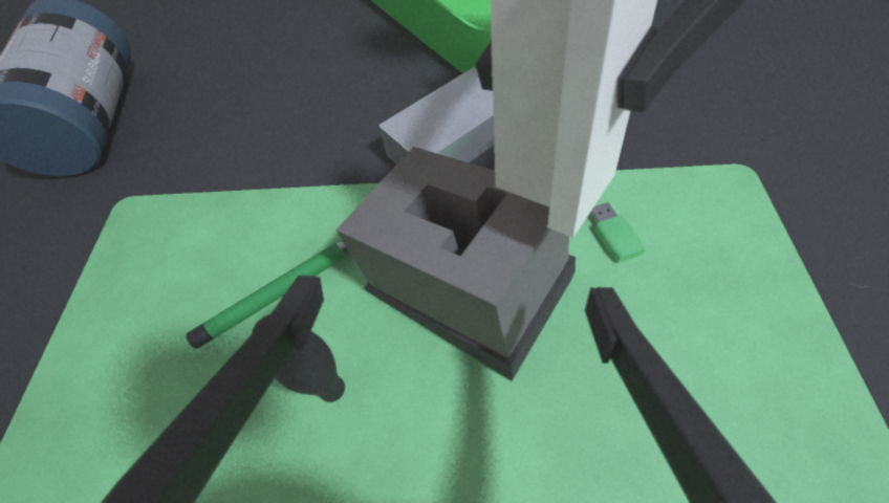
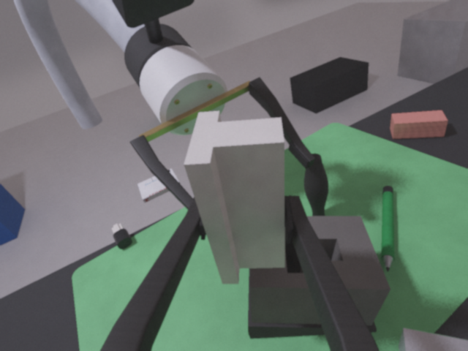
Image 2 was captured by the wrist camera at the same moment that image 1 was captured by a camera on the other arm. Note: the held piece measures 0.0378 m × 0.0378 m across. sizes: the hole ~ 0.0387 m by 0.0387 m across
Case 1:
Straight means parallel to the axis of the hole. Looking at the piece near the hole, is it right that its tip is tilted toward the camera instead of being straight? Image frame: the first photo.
Yes
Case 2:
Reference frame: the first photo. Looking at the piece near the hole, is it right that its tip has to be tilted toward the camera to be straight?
No
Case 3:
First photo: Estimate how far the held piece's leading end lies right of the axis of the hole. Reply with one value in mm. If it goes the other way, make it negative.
+42.5
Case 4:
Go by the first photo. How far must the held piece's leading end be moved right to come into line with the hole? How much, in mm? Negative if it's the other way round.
-42.5
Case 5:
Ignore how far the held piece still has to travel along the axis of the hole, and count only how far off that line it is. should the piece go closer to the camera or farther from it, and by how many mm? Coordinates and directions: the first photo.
farther from the camera, 12.4 mm
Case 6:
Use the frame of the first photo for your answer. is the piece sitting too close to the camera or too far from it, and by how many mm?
too close to the camera, 12.4 mm
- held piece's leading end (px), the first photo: (548, 188)
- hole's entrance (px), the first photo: (448, 209)
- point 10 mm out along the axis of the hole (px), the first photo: (444, 194)
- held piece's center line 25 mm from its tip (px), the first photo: (553, 135)
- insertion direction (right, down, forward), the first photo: [0.21, 0.60, 0.77]
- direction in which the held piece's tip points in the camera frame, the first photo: [0.11, 0.63, 0.77]
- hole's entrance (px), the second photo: (312, 249)
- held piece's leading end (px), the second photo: (253, 255)
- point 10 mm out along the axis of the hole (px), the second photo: (314, 240)
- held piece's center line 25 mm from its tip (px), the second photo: (250, 232)
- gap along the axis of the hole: 14.5 mm
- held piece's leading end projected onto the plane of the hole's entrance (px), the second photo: (254, 268)
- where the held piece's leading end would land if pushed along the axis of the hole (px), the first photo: (549, 213)
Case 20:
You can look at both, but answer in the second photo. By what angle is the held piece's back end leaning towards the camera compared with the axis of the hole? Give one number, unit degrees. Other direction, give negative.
+5
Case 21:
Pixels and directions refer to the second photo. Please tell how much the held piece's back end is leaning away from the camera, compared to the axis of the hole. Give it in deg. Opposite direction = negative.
-5
